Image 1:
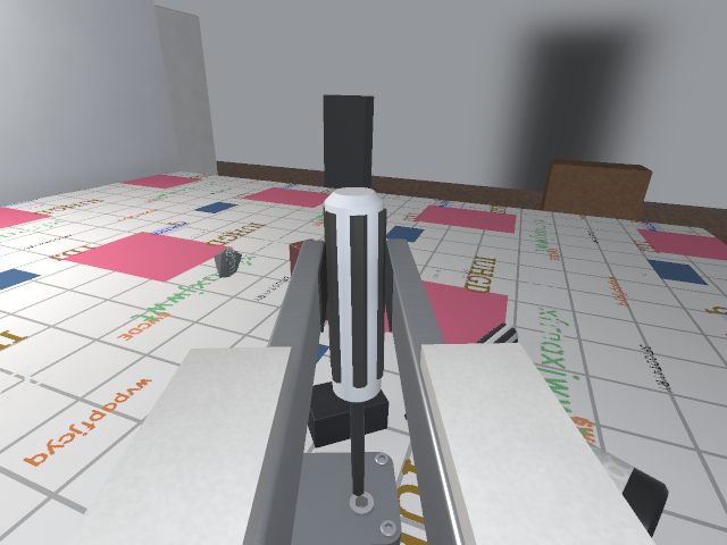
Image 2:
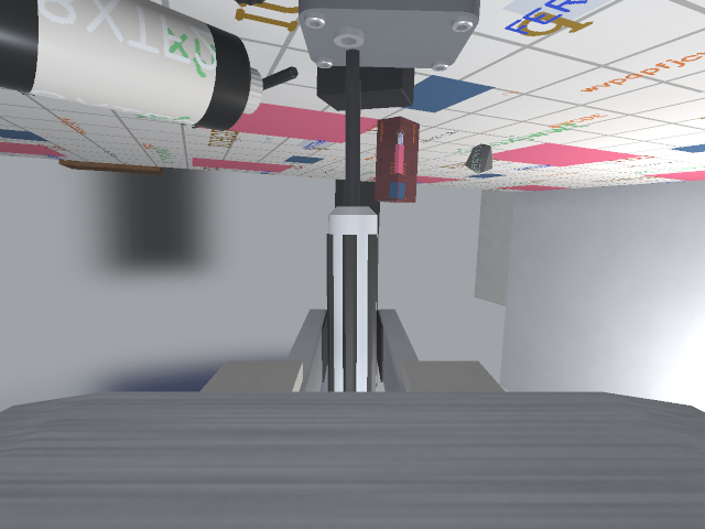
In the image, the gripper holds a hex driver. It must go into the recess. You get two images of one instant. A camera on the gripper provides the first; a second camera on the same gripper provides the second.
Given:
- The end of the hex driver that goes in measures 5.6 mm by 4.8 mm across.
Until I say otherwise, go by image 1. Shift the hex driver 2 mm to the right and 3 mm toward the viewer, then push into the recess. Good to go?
Yes. It's already straight, so go ahead.
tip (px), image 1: [358, 491]
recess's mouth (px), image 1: [361, 501]
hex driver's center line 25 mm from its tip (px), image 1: [357, 449]
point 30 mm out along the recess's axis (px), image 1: [363, 451]
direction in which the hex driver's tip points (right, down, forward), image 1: [0.00, 0.91, 0.40]
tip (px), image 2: [352, 51]
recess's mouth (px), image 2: [348, 41]
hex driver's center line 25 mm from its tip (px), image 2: [352, 123]
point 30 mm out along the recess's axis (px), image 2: [346, 130]
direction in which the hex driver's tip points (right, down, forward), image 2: [0.00, -0.99, -0.12]
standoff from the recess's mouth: 2 mm
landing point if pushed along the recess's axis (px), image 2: [353, 46]
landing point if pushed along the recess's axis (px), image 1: [358, 494]

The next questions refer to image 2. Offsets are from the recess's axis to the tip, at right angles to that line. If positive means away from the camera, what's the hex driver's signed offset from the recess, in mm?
+4 mm

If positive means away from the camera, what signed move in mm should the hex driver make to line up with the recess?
-4 mm
